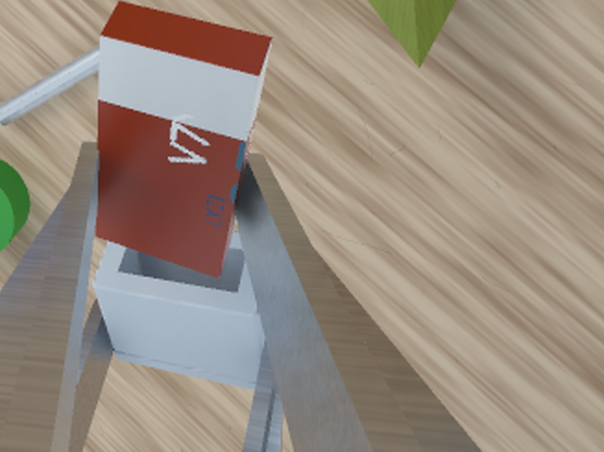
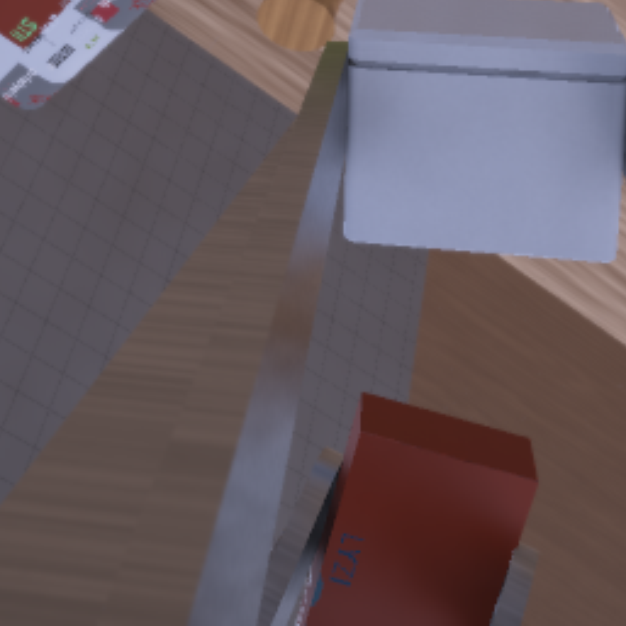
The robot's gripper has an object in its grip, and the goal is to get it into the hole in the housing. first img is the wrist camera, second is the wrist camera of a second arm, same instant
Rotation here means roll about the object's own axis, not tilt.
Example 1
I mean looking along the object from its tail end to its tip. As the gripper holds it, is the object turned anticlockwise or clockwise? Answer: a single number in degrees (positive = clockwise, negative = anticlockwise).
16

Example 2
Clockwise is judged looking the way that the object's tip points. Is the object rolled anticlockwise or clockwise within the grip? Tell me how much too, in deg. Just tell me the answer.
16° clockwise

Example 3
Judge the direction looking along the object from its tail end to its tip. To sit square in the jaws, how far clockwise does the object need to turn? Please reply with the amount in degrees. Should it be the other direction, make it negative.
-16
